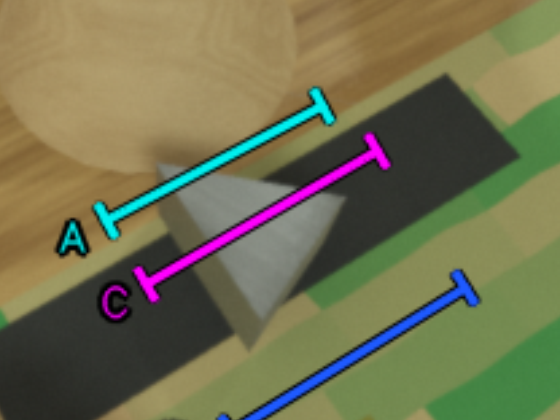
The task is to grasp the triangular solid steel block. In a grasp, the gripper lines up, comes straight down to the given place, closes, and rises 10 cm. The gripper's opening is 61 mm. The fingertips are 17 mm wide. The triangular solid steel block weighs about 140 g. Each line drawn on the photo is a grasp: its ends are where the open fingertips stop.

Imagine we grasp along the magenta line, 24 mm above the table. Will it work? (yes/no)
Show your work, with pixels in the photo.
Open fingertips: (146, 284) and (377, 151)
Way in: clear.
The fingers overlap it by 4 mm from their tips.
Width at the pads: 30 mm
Once gripped, the pads press on it head-on.
Weight: about 140 g
Center of mass: (247, 247), 2 mm horizontally from the middle of where it's gripped
The pads can hold that.
Answer: yes
